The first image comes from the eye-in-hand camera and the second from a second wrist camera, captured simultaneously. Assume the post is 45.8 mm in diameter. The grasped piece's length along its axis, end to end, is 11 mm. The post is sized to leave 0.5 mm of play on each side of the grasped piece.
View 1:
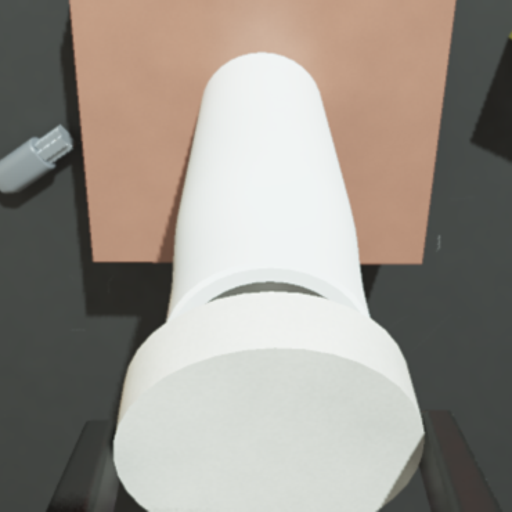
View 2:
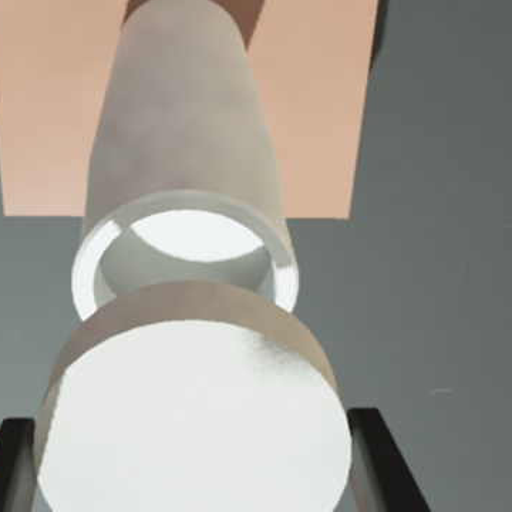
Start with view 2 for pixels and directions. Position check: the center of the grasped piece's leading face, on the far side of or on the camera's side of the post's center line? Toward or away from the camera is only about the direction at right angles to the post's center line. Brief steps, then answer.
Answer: View 2: leading end at (191, 406), post at (185, 289)
View 1: leading end at (267, 395), post at (268, 353)
Let g be the gap along the axis, d the offset away from view 2's camera, and s the offset to the right in view 2
s ≈ 0.6 mm
In view 2 it looks 19.9 mm out along the axis: 0.64 g + 0.77 d = 19.9
In view 1 it looks 7.2 mm out along the axis: 0.68 g - 0.73 d = 7.2
Solving: g = 20.3 mm, d = 9.0 mm
Final answer: Far side

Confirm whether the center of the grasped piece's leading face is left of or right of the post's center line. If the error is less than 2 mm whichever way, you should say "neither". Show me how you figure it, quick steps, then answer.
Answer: Leading end at (191, 406), post at (185, 289)
Gap along the axis ≈ 20.2 mm
Pushed straight on, it lands at (189, 324)
Its miss has a component of 2.8 px right
Scale that way ≈ 4.9 px/mm
Offset = 2.8 / 4.9 = 0.6 mm
Final answer: neither

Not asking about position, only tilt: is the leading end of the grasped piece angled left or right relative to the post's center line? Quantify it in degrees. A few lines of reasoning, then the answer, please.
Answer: Leading end at (191, 406)
10 mm back along its center line: (191, 451)
If it were straight, that would be at (193, 456)
The difference has a component of 1.3 px left
At about 6.09 px/mm, that's 1.3 / 6.09 = 0.2 mm
Its tail end leans asin(0.2 / 10) = 1° that way, so its leading end points right
Final answer: Right, 1°

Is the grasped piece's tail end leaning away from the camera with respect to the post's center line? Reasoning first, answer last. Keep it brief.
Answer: Leading end at (191, 406)
10 mm back along its center line: (191, 451)
If it were straight, that would be at (193, 456)
The difference has a component of 5.2 px towards the camera
At about 4.3 px/mm, that's 5.2 / 4.3 = 1.2 mm
Its tail end leans asin(1.2 / 10) = 7° that way, so its leading end points away from the camera
Final answer: No

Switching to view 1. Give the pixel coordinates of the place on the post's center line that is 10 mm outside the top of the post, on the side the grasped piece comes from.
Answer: (269, 389)

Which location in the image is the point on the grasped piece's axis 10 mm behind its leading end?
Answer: (269, 448)

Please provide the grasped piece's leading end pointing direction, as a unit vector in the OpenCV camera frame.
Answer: [-0.04, -0.47, 0.88]

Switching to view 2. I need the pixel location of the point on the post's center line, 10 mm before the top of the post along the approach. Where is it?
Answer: (186, 325)

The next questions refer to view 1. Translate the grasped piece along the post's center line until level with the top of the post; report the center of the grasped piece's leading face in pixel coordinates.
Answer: (265, 319)
